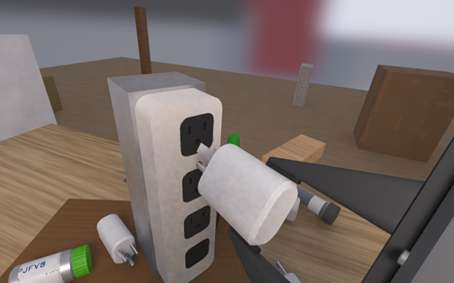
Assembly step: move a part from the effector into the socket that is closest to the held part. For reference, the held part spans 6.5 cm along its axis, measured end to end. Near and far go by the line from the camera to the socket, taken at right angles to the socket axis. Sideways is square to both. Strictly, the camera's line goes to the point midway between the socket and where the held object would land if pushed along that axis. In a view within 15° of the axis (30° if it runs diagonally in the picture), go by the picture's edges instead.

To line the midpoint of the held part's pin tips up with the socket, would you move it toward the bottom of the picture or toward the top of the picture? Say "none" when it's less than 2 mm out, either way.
Up
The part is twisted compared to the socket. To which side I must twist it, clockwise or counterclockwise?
Counterclockwise
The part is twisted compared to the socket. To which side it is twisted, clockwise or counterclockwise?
Clockwise
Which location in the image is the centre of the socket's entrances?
(197, 135)
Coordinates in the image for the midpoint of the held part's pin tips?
(202, 156)
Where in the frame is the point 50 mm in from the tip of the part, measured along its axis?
(255, 199)
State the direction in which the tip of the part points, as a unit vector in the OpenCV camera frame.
[-0.62, -0.41, 0.67]
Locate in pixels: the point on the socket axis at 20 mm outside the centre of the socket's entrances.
(214, 146)
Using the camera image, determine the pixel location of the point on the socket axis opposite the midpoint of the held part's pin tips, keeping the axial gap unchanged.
(210, 143)
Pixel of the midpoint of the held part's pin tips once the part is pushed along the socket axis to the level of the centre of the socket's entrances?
(190, 146)
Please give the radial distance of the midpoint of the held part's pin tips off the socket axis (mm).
10.1 mm
